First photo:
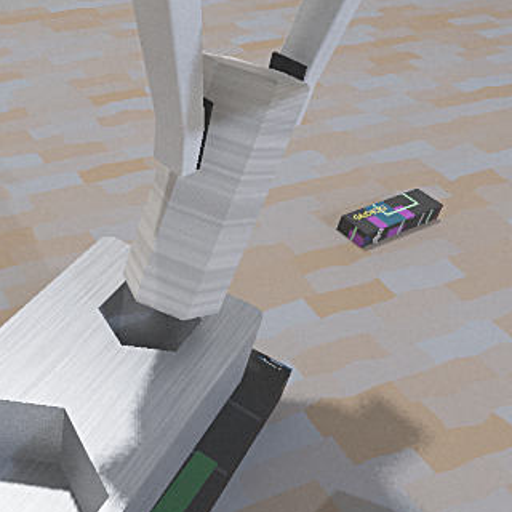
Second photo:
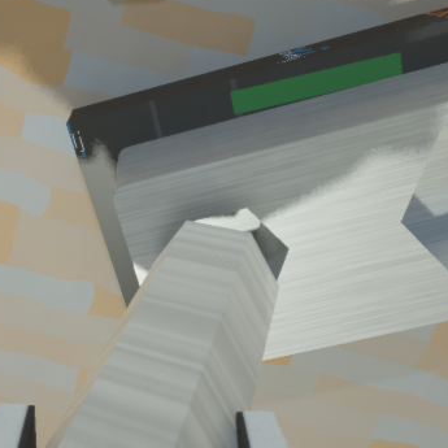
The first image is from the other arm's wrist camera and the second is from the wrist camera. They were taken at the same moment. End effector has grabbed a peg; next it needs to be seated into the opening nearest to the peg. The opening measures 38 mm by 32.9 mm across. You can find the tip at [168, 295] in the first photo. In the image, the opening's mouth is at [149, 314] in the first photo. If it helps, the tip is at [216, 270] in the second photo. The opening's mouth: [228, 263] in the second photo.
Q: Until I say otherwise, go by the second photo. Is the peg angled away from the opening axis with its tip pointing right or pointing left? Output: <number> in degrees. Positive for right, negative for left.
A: 21
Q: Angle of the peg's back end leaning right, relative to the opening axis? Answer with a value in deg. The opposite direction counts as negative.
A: -21
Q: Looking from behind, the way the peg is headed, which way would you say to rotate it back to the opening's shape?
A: Counterclockwise.
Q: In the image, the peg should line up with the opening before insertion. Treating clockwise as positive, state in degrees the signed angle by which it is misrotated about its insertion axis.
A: +17°
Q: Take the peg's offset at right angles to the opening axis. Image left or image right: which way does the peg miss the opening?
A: Image left
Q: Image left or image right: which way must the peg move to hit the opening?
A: Image right
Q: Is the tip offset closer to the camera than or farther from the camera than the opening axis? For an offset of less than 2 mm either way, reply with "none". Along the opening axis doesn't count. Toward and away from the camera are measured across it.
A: closer
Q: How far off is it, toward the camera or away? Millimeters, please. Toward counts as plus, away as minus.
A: +4.1 mm
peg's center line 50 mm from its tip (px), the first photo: [217, 164]
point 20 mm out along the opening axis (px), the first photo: [156, 274]
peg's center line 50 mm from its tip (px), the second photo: [161, 403]
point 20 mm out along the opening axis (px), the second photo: [238, 300]
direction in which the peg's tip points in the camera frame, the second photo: [0.37, -0.37, 0.85]
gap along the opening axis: 0.0094 m
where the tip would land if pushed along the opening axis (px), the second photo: [212, 254]
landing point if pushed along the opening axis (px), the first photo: [164, 313]
